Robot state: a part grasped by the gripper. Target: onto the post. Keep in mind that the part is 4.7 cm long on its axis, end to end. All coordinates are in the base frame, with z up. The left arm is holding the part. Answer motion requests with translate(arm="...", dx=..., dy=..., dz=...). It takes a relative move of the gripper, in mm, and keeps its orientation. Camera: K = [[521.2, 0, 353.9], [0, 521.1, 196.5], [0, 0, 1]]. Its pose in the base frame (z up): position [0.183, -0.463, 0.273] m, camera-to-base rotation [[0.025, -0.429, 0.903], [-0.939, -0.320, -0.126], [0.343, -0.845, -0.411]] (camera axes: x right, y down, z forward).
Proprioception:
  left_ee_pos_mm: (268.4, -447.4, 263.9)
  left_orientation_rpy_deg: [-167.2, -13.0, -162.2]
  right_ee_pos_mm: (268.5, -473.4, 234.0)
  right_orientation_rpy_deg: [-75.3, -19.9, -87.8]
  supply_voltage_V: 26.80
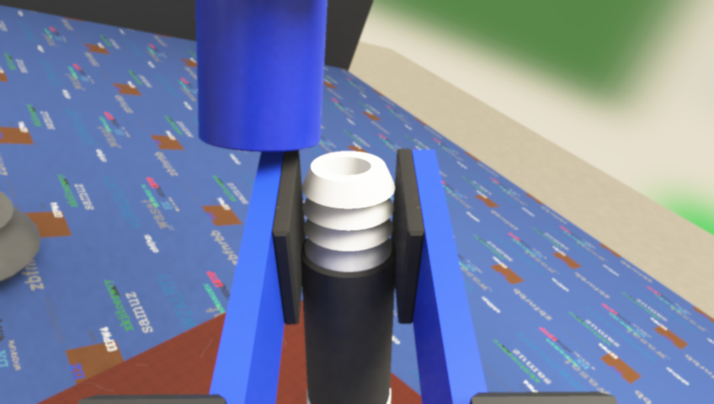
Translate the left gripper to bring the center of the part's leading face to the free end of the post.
translate(arm="left", dx=-4.5, dy=-14.9, dz=2.4)
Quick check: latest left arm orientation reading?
[-167.2, -13.0, -162.2]
